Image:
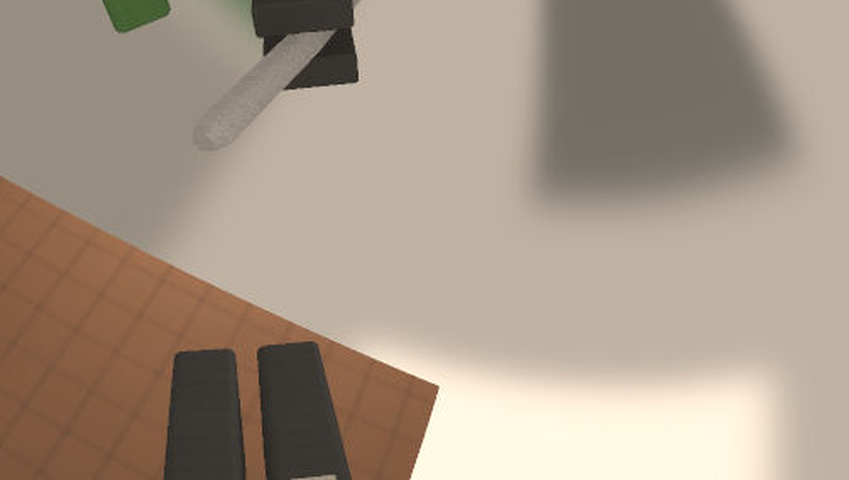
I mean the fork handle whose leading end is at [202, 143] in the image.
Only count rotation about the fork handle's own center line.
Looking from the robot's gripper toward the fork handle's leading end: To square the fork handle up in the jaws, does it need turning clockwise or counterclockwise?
Counterclockwise

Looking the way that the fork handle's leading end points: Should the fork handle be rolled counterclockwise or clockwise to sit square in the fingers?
Counterclockwise

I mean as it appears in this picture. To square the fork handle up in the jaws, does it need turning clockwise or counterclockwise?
Clockwise
